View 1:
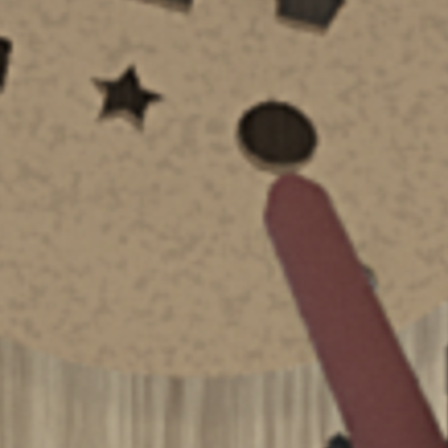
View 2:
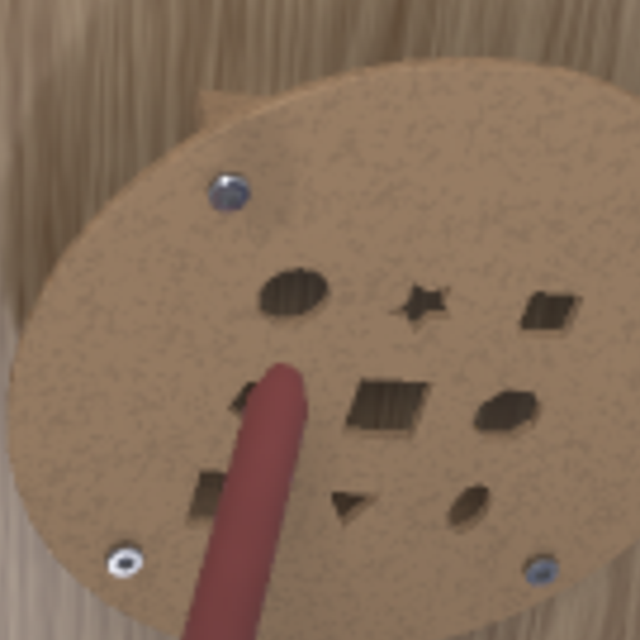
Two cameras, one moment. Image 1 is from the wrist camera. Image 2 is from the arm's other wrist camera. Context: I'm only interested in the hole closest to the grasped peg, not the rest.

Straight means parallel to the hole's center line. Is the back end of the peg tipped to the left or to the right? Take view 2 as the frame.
left

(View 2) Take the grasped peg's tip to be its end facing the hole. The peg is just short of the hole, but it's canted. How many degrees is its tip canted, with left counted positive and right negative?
-24°

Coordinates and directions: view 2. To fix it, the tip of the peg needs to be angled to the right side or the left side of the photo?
It needs to be angled to the left side.

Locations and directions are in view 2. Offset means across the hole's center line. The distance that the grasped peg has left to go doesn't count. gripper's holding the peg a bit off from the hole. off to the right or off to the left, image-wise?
to the left

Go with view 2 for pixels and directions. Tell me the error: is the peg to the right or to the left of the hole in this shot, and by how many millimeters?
To the left, 3.7 millimeters

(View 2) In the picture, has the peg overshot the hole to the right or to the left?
It has overshot to the left.
